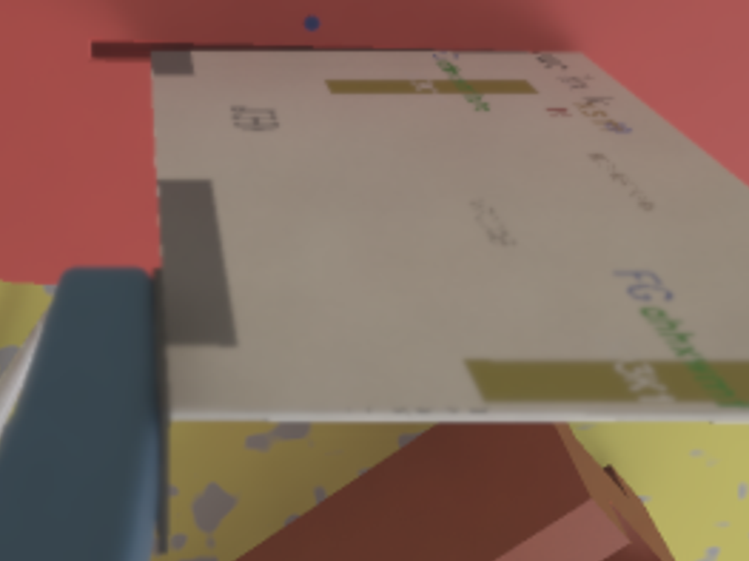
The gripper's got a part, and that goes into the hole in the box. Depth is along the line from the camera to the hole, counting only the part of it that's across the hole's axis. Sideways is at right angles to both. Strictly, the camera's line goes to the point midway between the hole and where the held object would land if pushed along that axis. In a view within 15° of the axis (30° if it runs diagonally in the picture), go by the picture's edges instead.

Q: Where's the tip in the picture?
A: [364, 54]
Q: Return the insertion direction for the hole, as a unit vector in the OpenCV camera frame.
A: [0.02, -0.34, 0.94]
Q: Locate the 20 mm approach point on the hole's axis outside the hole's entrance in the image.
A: [329, 111]
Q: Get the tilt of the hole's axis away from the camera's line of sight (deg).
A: 19.4
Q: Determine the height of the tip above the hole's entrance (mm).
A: 0.5
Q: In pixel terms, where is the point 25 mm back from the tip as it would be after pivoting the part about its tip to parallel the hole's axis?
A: [401, 126]
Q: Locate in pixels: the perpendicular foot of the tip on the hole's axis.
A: [309, 56]
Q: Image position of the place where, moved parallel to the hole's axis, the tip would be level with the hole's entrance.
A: [364, 53]
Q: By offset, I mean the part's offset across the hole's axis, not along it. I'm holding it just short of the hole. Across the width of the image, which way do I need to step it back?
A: To the left.
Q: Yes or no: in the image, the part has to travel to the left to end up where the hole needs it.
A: Yes
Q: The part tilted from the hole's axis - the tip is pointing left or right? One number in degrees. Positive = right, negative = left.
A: -1.8
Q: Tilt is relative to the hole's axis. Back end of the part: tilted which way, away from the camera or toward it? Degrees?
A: Toward the camera, 2.2°
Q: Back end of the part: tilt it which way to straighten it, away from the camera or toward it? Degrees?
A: Away from the camera, 2.2°
